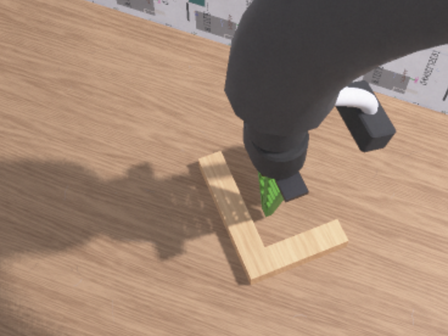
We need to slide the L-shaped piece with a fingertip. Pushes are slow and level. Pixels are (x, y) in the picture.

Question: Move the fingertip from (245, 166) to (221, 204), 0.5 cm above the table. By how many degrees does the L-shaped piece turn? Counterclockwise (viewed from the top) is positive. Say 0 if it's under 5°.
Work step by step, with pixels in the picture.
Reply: In the picture, it goes mostly down.
The center of mass is at (260, 227).
The push's line passes left of the center of mass.
Pushing down, left of the center of mass, turns it counterclockwise.
Answer: 17
